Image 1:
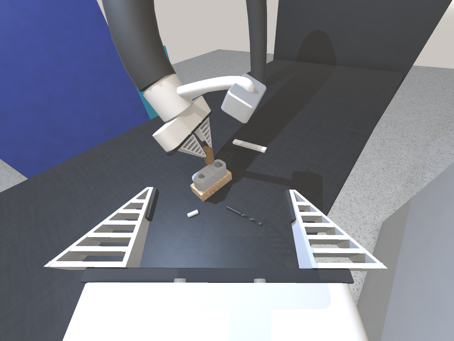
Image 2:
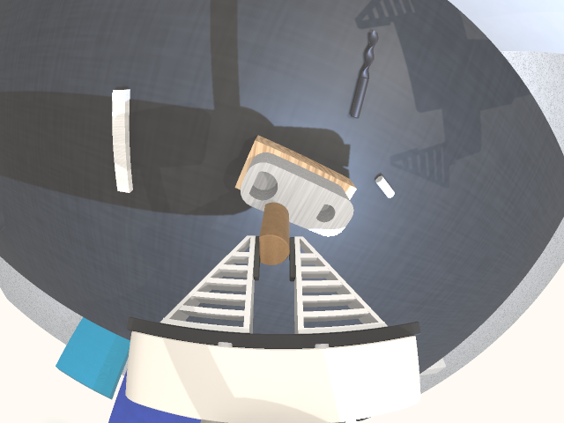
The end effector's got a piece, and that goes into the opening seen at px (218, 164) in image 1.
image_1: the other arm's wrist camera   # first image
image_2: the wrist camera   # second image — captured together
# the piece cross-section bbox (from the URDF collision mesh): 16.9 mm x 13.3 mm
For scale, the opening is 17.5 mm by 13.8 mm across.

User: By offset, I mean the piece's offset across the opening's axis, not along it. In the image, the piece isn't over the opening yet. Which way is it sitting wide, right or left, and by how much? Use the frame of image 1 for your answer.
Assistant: Left, 15.6 mm
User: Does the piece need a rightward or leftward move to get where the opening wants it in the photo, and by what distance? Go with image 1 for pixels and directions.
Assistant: Rightward, 15.6 mm
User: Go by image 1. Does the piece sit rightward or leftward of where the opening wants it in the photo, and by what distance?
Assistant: Leftward, 15.6 mm
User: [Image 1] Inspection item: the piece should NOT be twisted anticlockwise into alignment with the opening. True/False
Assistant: True
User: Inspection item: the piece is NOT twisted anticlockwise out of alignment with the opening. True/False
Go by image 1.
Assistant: False
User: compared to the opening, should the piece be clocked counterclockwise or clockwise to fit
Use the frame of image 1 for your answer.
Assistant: clockwise
